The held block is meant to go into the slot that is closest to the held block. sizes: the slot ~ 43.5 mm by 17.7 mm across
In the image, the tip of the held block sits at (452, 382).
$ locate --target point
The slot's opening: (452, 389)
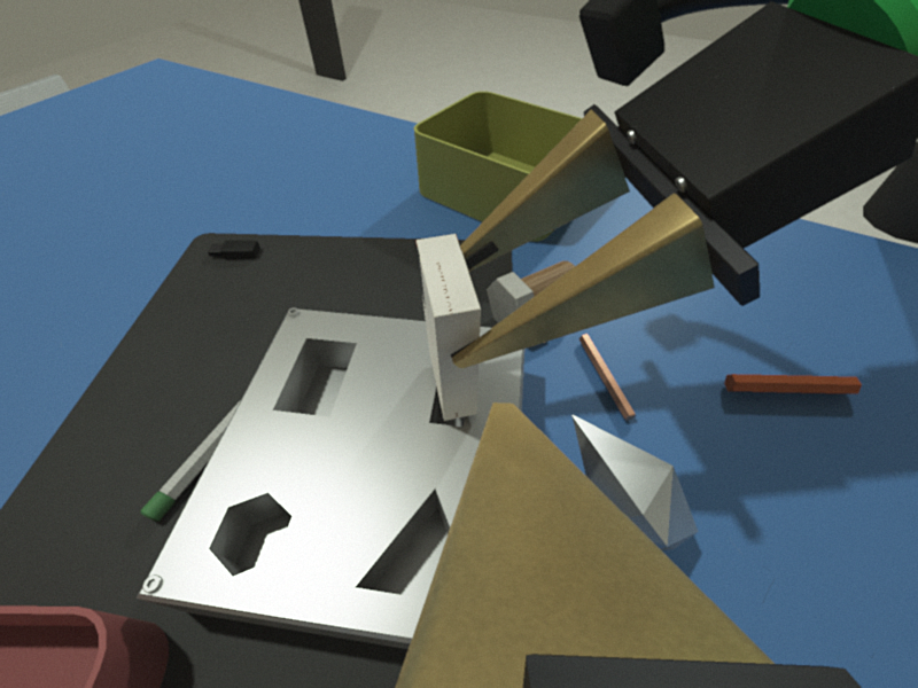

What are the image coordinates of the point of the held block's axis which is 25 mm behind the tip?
(450, 356)

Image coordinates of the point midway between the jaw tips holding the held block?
(443, 319)

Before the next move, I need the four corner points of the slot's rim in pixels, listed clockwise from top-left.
(442, 356), (472, 359), (463, 427), (428, 423)

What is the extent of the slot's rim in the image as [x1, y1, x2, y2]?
[428, 356, 472, 427]

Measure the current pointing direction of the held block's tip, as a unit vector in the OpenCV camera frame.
[0.02, 0.60, 0.80]

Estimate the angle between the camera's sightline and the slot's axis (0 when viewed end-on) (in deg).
32.9

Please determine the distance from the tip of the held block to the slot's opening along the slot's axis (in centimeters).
0.41

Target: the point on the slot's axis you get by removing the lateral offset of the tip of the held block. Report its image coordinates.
(451, 385)

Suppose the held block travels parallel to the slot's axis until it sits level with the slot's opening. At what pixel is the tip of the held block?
(452, 386)

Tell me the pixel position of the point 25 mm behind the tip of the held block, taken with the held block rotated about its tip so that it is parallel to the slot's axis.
(451, 354)

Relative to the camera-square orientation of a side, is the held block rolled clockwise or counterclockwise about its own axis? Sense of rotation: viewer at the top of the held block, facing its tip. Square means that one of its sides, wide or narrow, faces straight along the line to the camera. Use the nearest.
counterclockwise

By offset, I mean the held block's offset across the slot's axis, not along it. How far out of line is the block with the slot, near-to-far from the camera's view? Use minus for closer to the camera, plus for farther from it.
+1.8 mm

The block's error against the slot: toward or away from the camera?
Away

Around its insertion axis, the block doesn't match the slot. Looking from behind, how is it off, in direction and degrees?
Counter-clockwise by 20.0°

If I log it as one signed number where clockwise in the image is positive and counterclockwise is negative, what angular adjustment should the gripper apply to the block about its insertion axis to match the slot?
20.0°

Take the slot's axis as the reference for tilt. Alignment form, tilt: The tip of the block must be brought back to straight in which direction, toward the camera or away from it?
The tip must be brought back 2.4° toward the camera.
